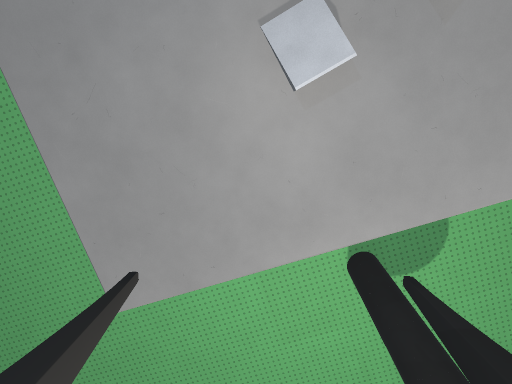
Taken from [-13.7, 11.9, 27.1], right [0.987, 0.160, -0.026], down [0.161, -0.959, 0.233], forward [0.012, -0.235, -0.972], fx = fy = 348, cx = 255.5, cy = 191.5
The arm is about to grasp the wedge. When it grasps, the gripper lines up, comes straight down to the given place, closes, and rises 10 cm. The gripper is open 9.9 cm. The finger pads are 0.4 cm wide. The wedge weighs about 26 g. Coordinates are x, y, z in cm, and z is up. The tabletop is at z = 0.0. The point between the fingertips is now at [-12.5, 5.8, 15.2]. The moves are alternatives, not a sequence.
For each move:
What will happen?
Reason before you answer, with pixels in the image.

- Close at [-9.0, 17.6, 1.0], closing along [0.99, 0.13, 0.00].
Open fingertips: [274, 33] and [418, 36]
Their height above the table: 1.0 cm
Way in: clear.
The fingers overlap it by 0.6 cm from their tips.
They meet a corner or a slope.
That's too steep for friction to hold.
Answer: It slips out of the fingers as they lift.

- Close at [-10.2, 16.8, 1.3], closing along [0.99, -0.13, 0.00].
Open fingertips: [259, 21] and [395, 65]
Their height above the table: 1.3 cm
Way in: clear.
The fingers overlap it by 0.8 cm from their tips.
They meet a corner or a slope.
That's too steep for friction to hold.
Answer: It slips out of the fingers as they lift.
